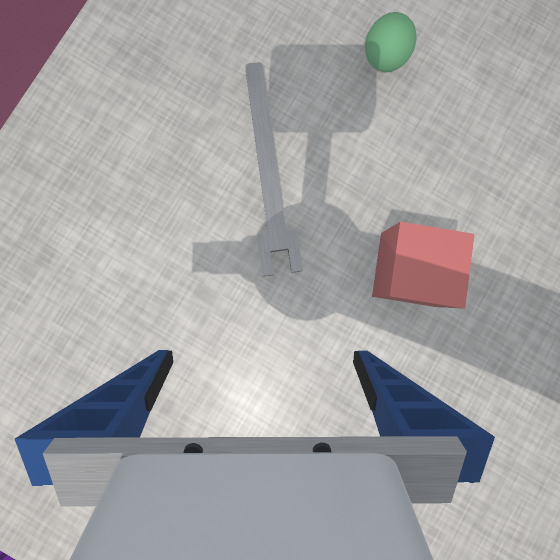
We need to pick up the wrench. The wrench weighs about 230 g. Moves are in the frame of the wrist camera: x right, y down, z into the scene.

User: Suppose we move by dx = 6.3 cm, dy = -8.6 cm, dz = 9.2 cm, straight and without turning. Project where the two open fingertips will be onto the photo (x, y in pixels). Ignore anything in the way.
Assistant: (302, 206) and (412, 208)

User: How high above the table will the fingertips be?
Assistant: 5.5 cm

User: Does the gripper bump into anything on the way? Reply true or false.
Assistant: false

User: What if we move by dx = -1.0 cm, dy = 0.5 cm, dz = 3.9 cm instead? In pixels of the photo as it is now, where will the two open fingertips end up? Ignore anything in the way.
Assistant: (178, 349) and (320, 349)

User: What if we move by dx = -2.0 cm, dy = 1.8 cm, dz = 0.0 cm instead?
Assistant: (126, 398) and (307, 398)

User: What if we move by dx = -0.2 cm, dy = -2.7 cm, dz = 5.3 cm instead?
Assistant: (198, 289) and (329, 290)
